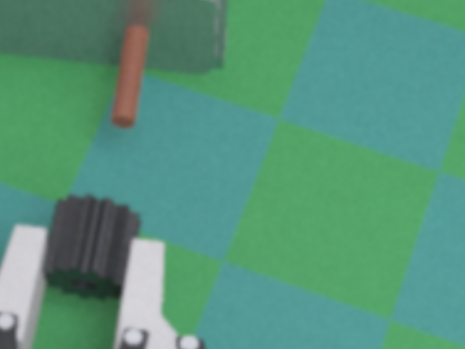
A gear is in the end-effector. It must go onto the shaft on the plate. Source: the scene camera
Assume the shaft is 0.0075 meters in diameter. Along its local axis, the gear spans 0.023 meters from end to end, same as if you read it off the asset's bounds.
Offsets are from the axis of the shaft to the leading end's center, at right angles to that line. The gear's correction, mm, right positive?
3.0 mm
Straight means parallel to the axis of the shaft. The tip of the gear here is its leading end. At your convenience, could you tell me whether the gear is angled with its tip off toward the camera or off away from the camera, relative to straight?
Toward
